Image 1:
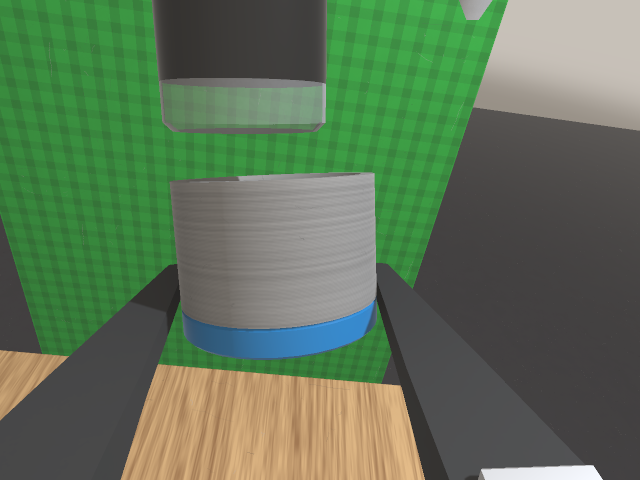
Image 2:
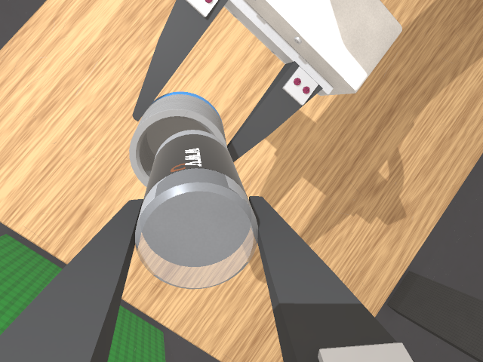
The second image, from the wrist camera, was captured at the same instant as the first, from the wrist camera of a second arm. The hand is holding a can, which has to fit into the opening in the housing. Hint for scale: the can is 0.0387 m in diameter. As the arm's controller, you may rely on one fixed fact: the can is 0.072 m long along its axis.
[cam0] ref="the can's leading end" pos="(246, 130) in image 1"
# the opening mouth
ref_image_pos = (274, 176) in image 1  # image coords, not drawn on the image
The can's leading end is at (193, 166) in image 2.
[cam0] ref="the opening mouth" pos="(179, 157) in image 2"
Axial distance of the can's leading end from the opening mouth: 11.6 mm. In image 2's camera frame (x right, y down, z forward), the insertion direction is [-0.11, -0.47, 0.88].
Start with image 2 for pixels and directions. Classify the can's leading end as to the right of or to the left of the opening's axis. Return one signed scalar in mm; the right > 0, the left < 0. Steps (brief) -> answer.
Leading end at (193, 166), opening at (179, 157)
Gap along the axis ≈ 11.6 mm
Pushed straight in, it lands at (193, 157)
Its miss has a component of 14.3 px to the right
Scale that way ≈ 1.9 px/mm
Offset = 14.3 / 1.9 = 7.5 mm
=> 7.5
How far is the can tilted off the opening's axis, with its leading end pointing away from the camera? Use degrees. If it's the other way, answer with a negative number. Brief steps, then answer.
If it were straight, the can would be seen about 25° from end-on
It's seen about 19° from end-on
Its tail end leans 25 - 19 = 6° nearer to the camera, so its leading end points further from the camera
=> 6
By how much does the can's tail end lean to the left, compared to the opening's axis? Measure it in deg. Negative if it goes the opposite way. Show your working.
Leading end at (193, 166)
50 mm back along its center line: (196, 210)
If it were straight, that would be at (191, 223)
The difference has a component of 3.6 px to the right
At about 2.7 px/mm, that's 3.6 / 2.7 = 1.3 mm
Its tail end leans asin(1.3 / 50) = 1° that way, so its leading end points to the left
=> -1
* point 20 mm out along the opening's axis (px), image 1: (269, 96)
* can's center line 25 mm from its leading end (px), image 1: (242, 18)
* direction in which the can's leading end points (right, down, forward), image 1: [-0.01, 0.96, 0.27]
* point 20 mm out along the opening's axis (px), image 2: (177, 174)
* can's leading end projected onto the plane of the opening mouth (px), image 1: (249, 178)
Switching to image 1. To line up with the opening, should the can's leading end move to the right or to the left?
right
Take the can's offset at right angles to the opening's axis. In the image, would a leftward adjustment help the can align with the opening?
No
